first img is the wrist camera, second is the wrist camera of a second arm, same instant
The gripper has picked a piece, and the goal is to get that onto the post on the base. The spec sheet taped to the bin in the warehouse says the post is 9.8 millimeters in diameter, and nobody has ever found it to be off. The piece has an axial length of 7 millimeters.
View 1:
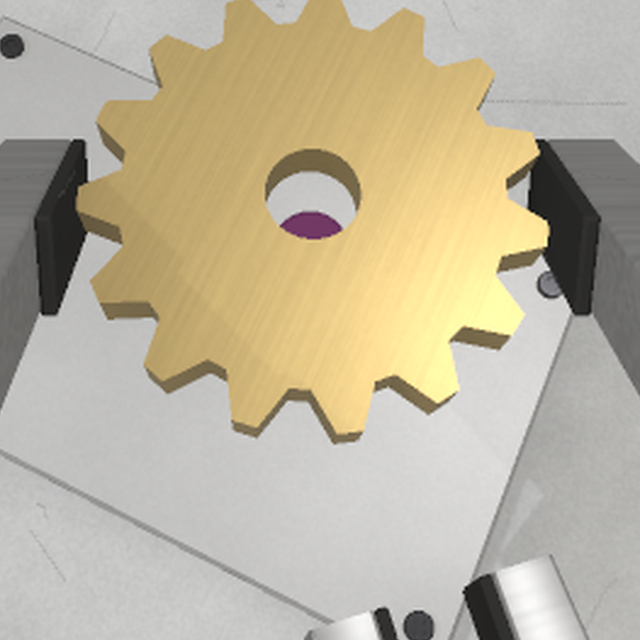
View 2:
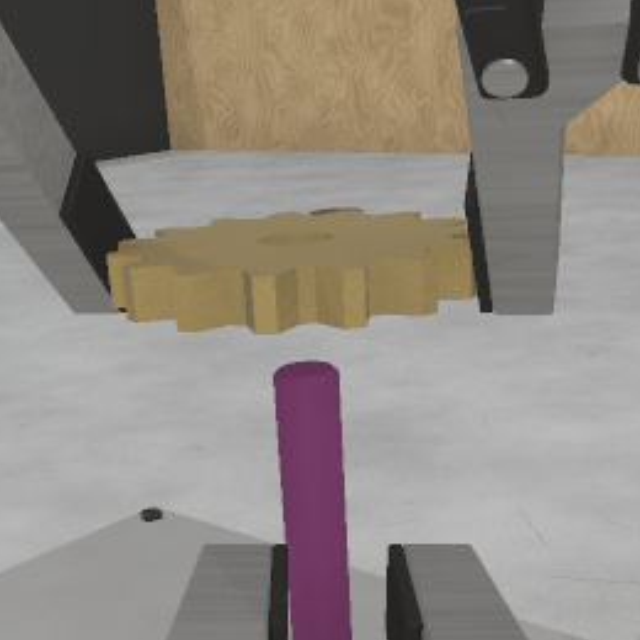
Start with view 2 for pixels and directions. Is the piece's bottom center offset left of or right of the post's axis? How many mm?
0 mm
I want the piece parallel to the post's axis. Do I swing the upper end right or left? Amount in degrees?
0.3 degrees left
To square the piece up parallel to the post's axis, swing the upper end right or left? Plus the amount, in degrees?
0.3 degrees left
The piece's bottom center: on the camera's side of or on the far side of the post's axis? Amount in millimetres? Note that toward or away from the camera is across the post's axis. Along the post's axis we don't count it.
0 mm
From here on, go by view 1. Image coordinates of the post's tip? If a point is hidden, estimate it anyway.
[310, 245]
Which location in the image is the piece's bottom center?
[310, 214]
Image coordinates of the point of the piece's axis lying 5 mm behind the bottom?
[312, 199]
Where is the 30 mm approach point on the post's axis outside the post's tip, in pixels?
[321, 154]
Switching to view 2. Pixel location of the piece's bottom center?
[297, 289]
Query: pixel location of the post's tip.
[305, 368]
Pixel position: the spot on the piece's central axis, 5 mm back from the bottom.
[295, 253]
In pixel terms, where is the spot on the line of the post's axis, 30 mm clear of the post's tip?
[292, 153]
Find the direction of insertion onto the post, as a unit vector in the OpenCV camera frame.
[0.06, 0.91, 0.41]
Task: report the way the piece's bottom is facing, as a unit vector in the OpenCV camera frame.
[0.06, 0.91, 0.41]
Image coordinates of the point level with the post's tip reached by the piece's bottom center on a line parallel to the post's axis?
[302, 368]
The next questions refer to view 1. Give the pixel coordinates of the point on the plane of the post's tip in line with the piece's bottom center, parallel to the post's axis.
[307, 245]
